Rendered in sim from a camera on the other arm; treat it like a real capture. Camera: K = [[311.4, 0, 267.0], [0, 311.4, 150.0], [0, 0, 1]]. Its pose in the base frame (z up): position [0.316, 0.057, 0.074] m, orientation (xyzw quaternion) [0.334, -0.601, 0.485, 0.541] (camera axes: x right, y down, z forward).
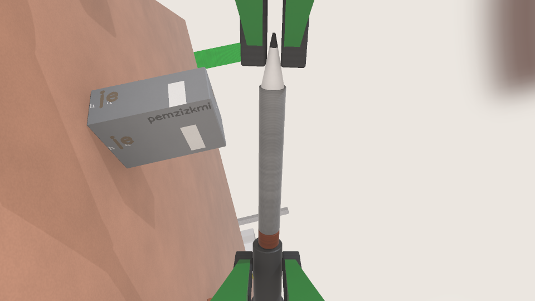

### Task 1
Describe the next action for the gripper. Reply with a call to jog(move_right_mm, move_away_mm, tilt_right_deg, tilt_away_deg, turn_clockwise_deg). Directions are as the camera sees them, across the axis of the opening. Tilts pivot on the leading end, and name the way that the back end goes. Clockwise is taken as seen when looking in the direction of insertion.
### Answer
jog(-0.6, 1.7, -1, 10, 0)
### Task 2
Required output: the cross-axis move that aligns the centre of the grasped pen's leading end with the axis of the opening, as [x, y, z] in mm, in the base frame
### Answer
[0.1, -1.8, -0.3]
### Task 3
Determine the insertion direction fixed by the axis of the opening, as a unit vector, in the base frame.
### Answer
[-0.98, 0.00, -0.19]
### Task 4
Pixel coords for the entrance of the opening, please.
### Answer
(267, 243)
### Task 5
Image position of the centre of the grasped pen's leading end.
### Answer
(268, 242)
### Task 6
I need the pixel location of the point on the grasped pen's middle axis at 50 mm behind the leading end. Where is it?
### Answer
(270, 156)
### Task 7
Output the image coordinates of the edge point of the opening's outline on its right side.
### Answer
(278, 243)
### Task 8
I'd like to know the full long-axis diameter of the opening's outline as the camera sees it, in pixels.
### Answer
21 px
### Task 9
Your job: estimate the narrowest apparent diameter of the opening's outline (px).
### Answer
13 px
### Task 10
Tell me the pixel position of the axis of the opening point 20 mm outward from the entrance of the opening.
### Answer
(267, 208)
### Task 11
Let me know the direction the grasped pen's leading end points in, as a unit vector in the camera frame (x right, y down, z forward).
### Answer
[-0.02, 0.88, 0.47]
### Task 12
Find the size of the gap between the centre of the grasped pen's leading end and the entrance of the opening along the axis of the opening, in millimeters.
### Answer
2 mm
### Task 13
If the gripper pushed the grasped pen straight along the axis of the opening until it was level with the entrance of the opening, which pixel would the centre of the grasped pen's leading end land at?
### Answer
(268, 245)
